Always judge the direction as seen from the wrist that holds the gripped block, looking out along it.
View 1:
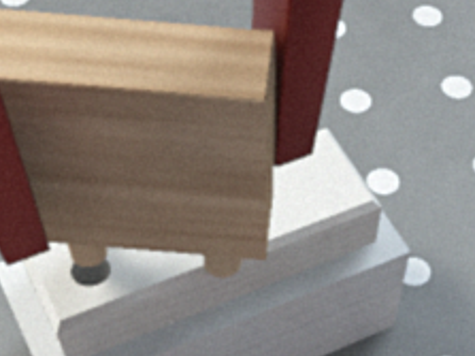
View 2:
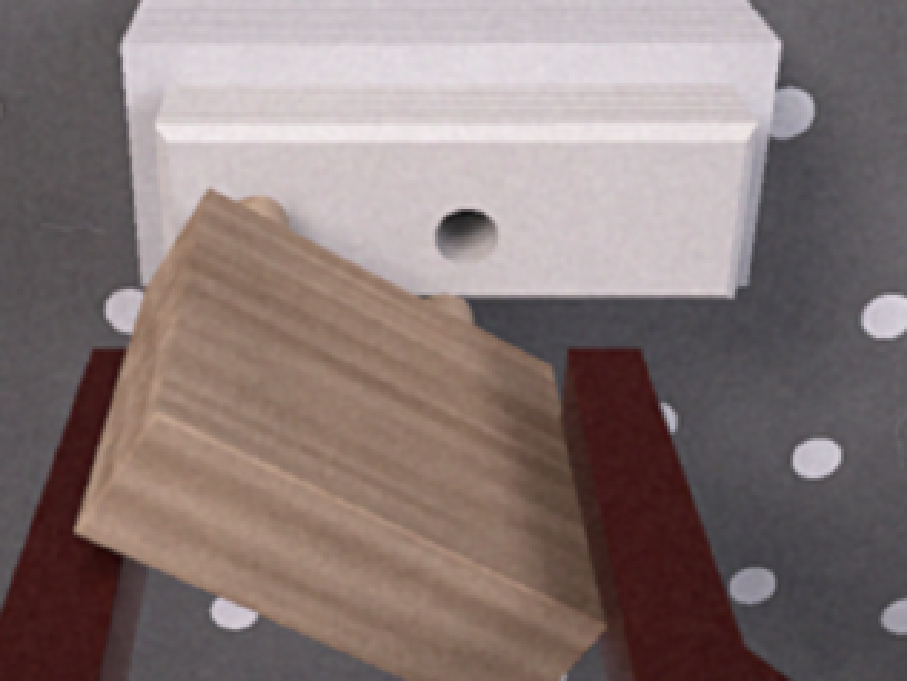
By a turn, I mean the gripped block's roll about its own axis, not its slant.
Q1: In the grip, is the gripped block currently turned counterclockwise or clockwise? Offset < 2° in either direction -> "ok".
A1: clockwise
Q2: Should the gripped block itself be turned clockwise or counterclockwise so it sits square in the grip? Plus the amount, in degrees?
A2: counterclockwise, 31°
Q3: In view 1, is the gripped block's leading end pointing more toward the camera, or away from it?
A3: away
